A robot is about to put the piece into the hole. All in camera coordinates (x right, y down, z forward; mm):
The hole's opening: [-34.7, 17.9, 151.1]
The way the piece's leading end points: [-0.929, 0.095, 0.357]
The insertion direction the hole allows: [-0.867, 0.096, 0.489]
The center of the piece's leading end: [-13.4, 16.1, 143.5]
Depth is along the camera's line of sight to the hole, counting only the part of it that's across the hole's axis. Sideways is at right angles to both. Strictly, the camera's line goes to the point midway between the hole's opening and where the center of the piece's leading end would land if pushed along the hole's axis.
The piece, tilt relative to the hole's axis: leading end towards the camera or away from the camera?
towards

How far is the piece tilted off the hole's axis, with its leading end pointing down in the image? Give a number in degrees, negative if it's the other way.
1

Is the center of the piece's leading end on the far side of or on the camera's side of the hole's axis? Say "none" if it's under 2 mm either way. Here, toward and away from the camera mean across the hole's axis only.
far side
